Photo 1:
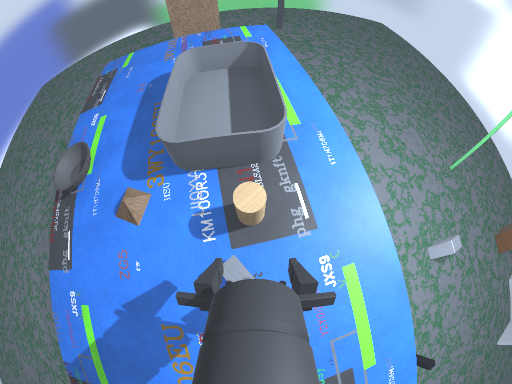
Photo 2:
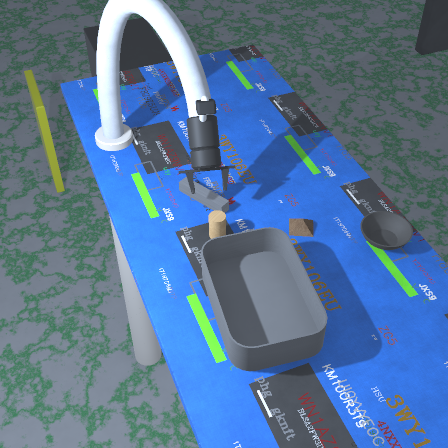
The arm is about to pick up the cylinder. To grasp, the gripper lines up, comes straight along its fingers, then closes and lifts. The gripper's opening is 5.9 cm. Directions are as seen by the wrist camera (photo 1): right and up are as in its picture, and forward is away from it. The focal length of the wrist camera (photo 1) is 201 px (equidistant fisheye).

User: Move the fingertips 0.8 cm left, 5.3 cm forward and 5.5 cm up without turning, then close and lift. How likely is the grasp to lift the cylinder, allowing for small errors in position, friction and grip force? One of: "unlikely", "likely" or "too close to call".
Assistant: likely

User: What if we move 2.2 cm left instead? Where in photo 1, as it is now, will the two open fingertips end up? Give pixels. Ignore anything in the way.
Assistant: (199, 263) and (264, 265)
